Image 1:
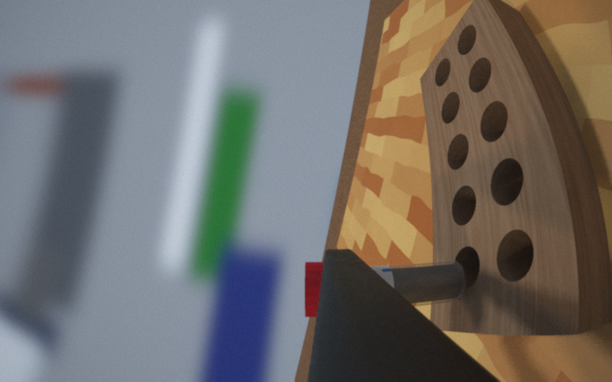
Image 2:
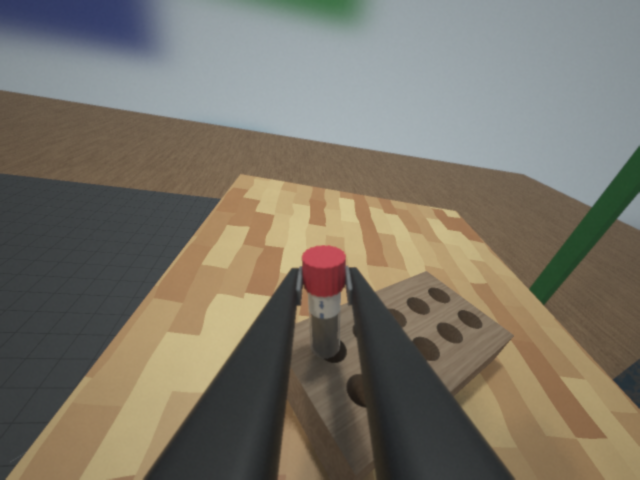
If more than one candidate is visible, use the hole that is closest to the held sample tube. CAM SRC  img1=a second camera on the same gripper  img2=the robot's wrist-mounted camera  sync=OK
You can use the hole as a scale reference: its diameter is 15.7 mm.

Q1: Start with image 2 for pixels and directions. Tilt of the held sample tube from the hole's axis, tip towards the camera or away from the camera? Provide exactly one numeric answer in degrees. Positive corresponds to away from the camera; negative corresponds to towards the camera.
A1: -1
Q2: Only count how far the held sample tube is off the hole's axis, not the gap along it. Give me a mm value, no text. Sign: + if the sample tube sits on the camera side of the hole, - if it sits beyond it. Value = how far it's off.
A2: 3
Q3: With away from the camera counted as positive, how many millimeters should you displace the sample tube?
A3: 3 mm
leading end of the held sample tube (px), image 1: [457, 280]
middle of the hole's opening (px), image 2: [332, 349]
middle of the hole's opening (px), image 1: [465, 267]
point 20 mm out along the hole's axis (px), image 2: [340, 322]
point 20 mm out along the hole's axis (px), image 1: [420, 264]
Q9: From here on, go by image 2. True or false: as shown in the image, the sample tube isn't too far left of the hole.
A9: False
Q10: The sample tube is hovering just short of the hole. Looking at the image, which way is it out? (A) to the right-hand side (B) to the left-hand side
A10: B
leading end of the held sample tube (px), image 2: [325, 347]
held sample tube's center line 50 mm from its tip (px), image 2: [323, 262]
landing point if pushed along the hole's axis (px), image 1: [464, 281]
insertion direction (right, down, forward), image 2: [-0.18, 0.83, 0.52]
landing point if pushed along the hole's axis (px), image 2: [323, 351]
